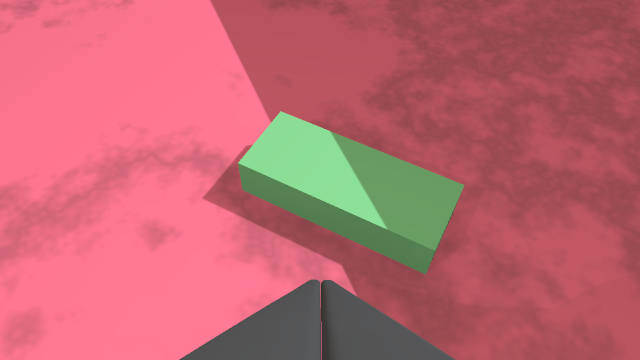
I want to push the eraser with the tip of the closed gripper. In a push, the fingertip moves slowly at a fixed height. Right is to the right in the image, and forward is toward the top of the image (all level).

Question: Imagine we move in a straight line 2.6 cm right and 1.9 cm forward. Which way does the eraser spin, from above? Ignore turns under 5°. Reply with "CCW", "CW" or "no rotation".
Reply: CCW
